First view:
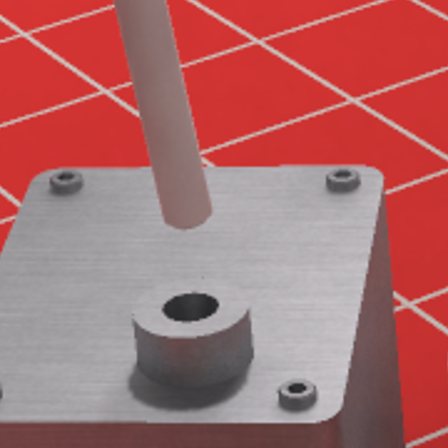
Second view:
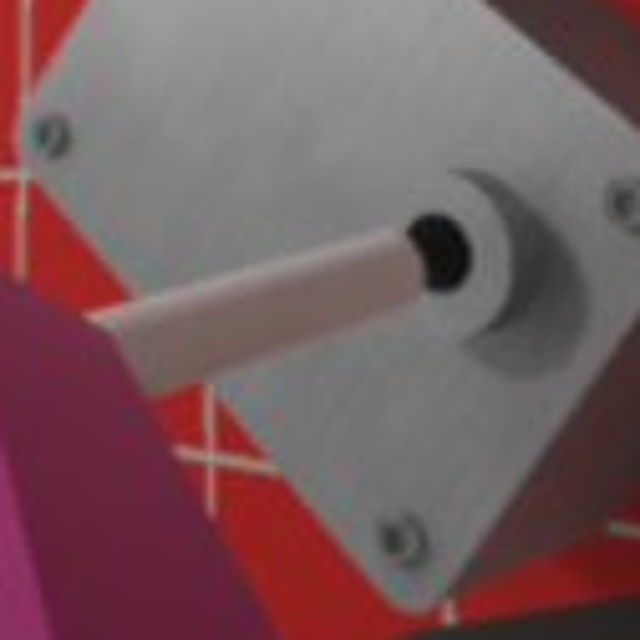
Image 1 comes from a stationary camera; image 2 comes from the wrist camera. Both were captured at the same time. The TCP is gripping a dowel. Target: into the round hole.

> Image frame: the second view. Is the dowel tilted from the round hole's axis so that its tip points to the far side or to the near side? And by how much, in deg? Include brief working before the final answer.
Tip at [397, 268]
30 mm back along its center line: [188, 334]
If it were straight, that would be at [203, 291]
The difference has a component of 21.9 px to the far side
At about 11.38 px/mm, that's 21.9 / 11.38 = 1.9 mm
Its tail end leans asin(1.9 / 30) = 4° that way, so its tip points to the near side
=> Near side, 4°
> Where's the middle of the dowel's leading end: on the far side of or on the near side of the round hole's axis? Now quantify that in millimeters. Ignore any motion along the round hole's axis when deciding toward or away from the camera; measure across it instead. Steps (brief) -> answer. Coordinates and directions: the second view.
The second view: tip at [397, 268], round hole at [437, 253]
The first view: tip at [189, 220], round hole at [190, 307]
Let g be the gap along the axis, d the offset away from the second view's camera, and s the offset downward in the second view
s ≈ 0.9 mm
In the second view it looks 3.5 mm out along the axis: 0.45 g + 0.89 d - 0.01 s = 3.5
In the first view it looks 10.3 mm out along the axis: 0.87 g + 0.39 d - 0.29 s = 10.3
Solving: g = 13.4 mm, d = -2.8 mm
=> Near side, 2.8 mm
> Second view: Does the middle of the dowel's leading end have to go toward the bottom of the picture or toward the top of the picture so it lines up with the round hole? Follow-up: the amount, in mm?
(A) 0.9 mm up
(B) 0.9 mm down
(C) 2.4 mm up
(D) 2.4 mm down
A
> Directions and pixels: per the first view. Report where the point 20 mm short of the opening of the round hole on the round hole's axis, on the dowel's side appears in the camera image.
[175, 161]
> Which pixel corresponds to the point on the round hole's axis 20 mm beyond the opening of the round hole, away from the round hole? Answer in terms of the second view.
[329, 264]
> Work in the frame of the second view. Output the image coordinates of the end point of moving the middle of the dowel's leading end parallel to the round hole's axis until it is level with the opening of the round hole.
[465, 260]
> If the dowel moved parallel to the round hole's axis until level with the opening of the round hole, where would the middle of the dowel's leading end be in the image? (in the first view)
[199, 317]
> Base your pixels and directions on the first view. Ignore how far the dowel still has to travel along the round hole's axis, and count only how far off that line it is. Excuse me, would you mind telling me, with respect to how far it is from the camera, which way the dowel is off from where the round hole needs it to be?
Too near the camera
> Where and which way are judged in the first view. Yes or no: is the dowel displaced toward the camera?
Yes
